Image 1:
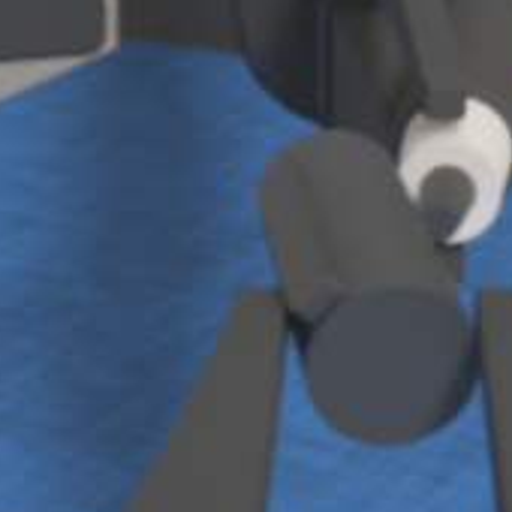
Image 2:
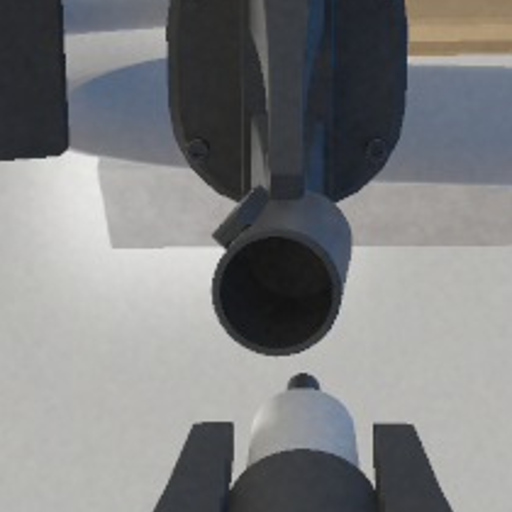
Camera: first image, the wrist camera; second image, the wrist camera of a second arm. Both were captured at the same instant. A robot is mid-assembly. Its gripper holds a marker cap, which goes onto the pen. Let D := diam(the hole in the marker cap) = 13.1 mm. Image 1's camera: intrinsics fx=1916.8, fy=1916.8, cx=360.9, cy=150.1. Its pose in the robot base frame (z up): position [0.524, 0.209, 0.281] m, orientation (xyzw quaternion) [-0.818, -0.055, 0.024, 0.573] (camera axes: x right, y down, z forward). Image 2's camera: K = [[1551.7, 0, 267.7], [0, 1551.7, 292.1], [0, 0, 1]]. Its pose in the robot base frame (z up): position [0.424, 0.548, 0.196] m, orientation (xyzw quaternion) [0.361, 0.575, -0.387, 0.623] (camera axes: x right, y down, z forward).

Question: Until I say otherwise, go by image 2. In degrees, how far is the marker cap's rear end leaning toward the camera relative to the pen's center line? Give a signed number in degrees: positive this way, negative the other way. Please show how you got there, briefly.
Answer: Leading end at x=276, y=293
30 mm back along its center line: x=294, y=252
If it were straight, that would be at x=280, y=193
The difference has a component of 55.6 px away from the camera
At about 6.93 px/mm, that's 55.6 / 6.93 = 8.0 mm
Its rear end leans asin(8.0 / 30) = 15° that way, so its leading end points toward the camera
Answer: -15
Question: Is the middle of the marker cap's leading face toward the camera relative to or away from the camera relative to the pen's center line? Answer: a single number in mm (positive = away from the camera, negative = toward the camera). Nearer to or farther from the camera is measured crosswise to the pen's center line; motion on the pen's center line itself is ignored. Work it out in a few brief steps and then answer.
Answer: Image 2: leading end at x=276, y=293, pen at x=303, y=387
Image 1: leading end at x=330, y=197, pen at x=440, y=224
Let g be the gap along the axis, d the offset away from image 2's camera, and s the offset to the right in image 2
s ≈ -3.4 mm
In image 2 it looks 10.8 mm out along the axis: 0.49 g - 0.87 d - 0.02 s = 10.8
In image 1 it looks -11.5 mm across the axis (right is positive): 0.97 d + 0.22 s = -11.5
Solving: g = 2.2 mm, d = -11.1 mm
Answer: -11.1
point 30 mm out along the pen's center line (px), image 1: x=414, y=337
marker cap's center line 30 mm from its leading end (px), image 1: x=378, y=326
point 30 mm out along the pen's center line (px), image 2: x=303, y=276
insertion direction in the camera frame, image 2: [-0.02, 0.44, -0.90]
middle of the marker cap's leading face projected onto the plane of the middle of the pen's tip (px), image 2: x=275, y=301
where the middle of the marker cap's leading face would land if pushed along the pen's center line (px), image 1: x=332, y=191
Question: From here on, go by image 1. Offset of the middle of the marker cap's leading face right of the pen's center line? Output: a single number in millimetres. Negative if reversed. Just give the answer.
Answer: -11.6
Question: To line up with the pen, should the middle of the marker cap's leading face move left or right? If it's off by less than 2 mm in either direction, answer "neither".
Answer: right
